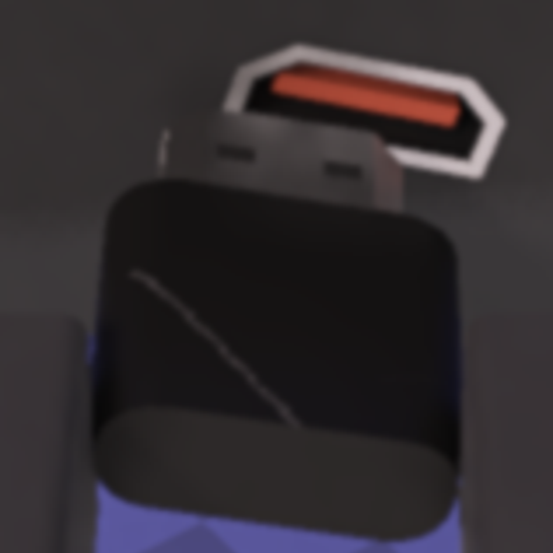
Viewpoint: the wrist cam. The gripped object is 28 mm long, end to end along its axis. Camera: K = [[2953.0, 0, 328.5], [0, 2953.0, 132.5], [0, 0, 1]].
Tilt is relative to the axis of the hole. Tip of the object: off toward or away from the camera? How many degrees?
Away, 3°
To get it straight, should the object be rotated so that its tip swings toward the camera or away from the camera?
Toward the camera
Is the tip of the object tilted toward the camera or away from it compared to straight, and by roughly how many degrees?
Away from the camera, 3°
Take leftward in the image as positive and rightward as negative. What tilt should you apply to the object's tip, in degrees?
4°
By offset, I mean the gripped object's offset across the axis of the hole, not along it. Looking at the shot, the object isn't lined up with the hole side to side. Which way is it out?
Left
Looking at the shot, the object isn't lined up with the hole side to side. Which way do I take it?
Right
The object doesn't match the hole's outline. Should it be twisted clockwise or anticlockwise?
clockwise
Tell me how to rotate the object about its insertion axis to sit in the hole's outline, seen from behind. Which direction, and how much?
Clockwise, 6 degrees
